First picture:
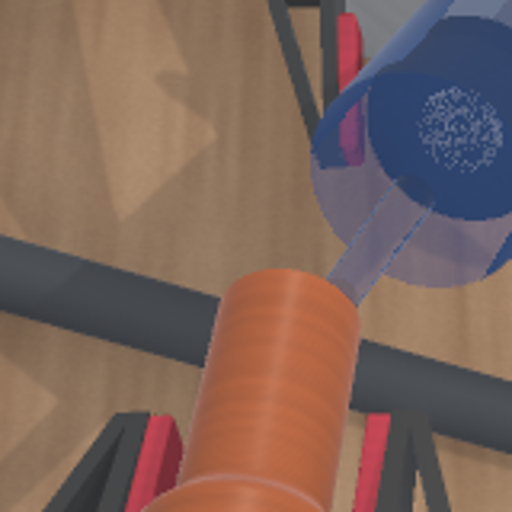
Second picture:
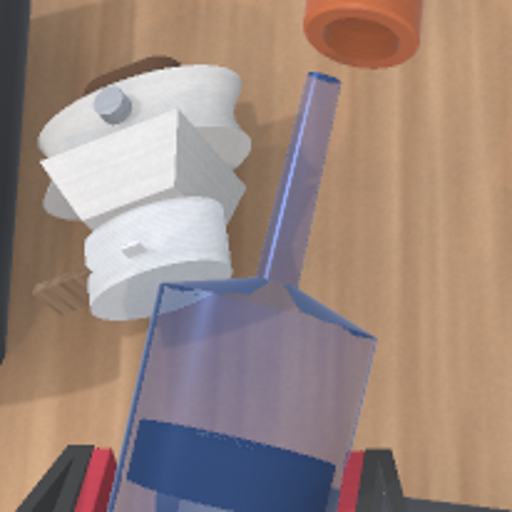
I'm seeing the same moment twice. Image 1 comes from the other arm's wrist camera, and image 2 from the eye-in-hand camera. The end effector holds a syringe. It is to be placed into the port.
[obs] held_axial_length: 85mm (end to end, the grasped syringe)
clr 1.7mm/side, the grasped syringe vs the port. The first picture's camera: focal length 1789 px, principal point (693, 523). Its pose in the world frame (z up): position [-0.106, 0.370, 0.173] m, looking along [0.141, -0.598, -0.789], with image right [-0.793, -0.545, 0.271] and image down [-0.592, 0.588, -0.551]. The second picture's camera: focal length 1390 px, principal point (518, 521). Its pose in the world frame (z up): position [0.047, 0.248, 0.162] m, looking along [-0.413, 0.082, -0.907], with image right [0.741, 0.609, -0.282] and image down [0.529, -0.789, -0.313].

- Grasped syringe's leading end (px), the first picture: (339, 295)
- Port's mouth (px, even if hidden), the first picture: (291, 318)
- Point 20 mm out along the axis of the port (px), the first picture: (321, 167)
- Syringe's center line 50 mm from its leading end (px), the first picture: (491, 88)
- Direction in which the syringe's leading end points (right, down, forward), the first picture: [-0.17, 0.55, -0.81]
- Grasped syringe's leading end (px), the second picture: (324, 77)
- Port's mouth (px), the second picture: (361, 39)
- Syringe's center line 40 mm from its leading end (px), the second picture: (234, 463)
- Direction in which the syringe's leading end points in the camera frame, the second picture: [0.24, -0.97, -0.06]
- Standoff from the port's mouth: 3.8 mm
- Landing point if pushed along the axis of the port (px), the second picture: (328, 43)
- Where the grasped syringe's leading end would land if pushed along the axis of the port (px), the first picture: (333, 326)
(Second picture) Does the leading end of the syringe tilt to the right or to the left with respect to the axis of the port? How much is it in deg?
Right, 7°
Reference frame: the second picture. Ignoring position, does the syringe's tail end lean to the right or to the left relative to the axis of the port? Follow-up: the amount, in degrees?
Left, 7°
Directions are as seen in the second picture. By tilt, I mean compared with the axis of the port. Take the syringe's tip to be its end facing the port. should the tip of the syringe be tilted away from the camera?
yes
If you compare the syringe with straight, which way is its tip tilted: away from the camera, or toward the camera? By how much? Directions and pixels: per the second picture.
Toward the camera, 17 degrees
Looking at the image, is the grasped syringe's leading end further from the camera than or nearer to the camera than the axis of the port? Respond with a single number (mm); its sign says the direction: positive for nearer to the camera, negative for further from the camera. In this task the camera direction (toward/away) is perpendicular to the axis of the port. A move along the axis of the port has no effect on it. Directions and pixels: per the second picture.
-1.7
